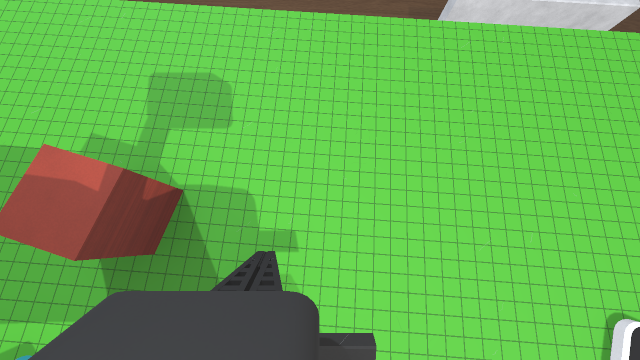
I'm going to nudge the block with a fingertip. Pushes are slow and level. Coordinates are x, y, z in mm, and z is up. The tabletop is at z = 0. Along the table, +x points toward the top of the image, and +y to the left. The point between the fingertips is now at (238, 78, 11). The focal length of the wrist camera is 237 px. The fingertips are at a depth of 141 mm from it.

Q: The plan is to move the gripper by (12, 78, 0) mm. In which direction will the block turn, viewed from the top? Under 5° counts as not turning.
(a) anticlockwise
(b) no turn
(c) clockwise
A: c
